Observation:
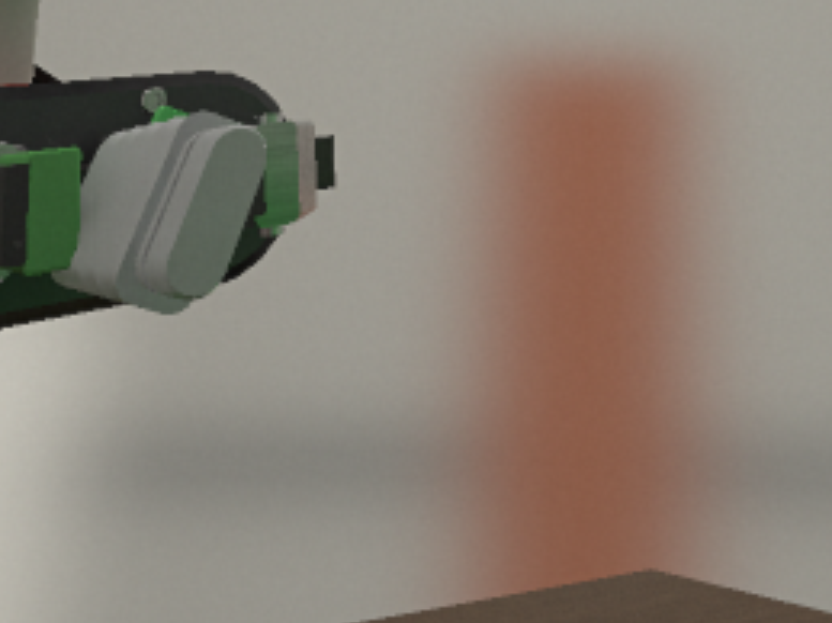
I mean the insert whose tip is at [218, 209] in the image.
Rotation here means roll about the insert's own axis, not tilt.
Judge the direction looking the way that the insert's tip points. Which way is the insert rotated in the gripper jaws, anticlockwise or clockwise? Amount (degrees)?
25 degrees anticlockwise

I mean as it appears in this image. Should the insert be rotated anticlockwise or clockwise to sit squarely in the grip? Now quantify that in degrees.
25 degrees anticlockwise

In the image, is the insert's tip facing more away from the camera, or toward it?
toward
